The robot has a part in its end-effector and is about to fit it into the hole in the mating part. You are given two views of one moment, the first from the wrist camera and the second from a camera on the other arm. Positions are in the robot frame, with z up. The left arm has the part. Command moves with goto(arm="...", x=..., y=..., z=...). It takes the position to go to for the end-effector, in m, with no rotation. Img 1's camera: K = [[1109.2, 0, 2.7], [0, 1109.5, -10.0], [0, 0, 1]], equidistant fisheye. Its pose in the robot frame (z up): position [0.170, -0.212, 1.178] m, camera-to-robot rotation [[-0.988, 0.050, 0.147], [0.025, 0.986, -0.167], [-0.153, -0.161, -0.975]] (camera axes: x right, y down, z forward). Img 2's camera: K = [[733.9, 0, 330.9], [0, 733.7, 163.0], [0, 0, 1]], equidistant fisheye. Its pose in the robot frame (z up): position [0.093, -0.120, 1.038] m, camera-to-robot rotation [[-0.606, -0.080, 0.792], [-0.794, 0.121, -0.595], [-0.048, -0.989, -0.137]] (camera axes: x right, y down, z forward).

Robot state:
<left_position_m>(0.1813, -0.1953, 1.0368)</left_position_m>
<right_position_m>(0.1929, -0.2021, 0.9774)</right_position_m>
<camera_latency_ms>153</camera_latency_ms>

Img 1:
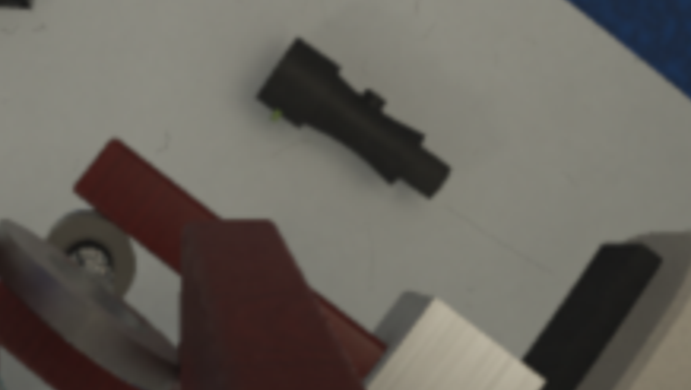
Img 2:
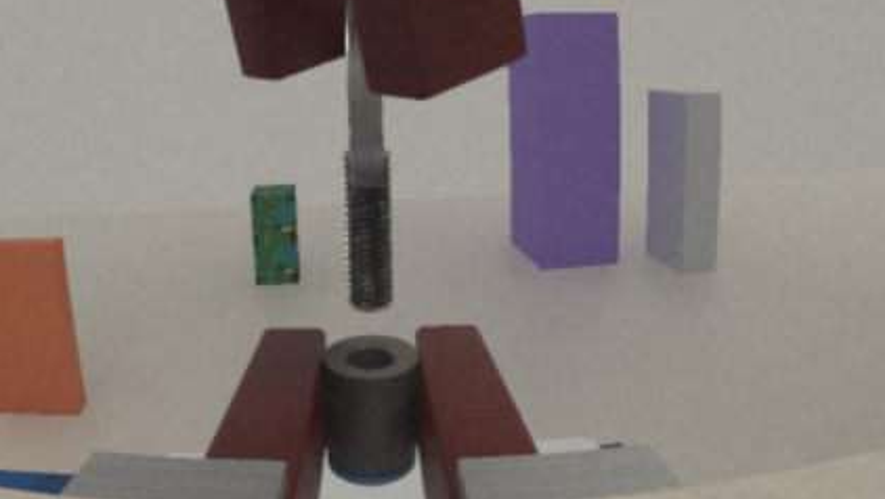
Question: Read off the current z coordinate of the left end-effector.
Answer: 1.0368
